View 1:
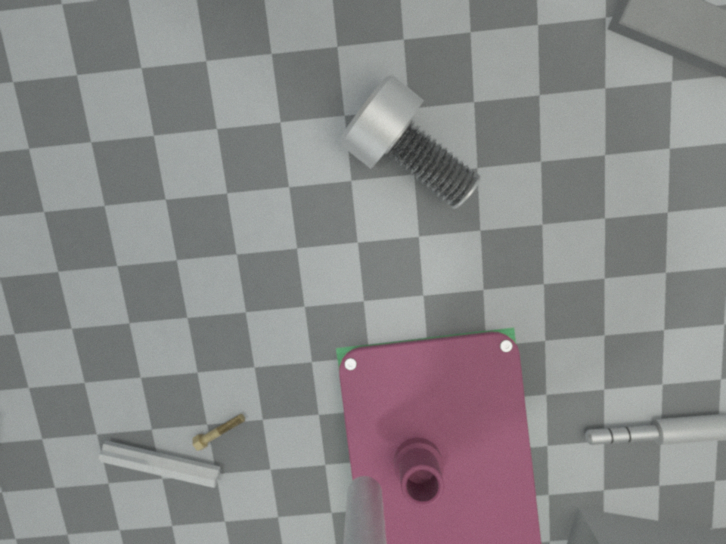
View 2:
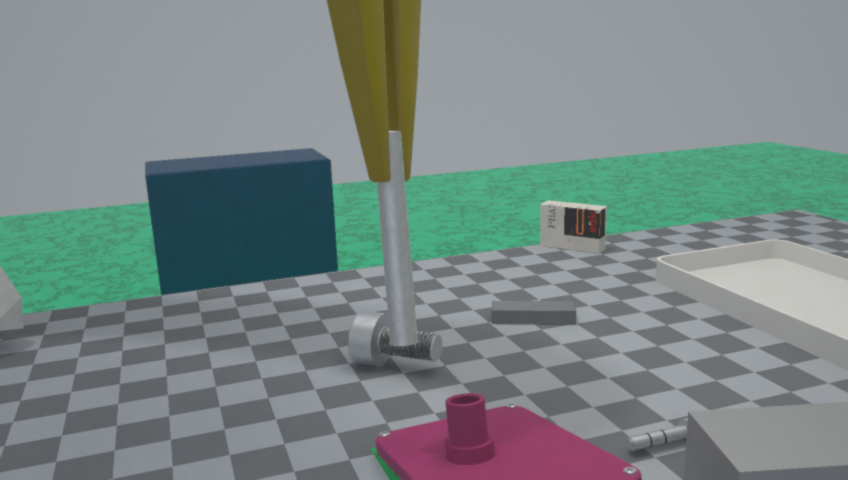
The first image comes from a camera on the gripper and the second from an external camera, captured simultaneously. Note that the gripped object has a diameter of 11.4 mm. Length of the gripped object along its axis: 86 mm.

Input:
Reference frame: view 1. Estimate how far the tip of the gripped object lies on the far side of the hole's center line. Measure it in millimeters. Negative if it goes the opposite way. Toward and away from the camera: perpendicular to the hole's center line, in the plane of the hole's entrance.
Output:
-10.1
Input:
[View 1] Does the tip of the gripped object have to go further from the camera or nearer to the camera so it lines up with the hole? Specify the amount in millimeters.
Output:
10.1 mm further
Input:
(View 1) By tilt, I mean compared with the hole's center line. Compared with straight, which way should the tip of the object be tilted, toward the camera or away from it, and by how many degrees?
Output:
Toward the camera, 2°
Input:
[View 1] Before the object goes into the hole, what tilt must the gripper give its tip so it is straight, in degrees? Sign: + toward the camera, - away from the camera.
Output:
+2°
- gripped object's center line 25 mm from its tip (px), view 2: [399, 282]
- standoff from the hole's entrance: 24.6 mm
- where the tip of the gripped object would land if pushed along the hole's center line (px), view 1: [366, 463]
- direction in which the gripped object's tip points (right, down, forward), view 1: [0.00, 0.00, 1.00]
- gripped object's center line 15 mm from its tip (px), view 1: [364, 514]
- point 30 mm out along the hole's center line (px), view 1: [430, 529]
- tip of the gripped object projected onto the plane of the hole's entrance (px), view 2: [410, 401]
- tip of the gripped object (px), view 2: [404, 343]
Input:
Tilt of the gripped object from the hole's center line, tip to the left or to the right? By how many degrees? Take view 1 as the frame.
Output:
2° left
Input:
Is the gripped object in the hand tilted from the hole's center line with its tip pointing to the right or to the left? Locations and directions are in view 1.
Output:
left
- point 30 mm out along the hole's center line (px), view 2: [457, 326]
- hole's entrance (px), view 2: [464, 398]
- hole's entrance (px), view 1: [422, 486]
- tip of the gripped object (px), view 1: [364, 493]
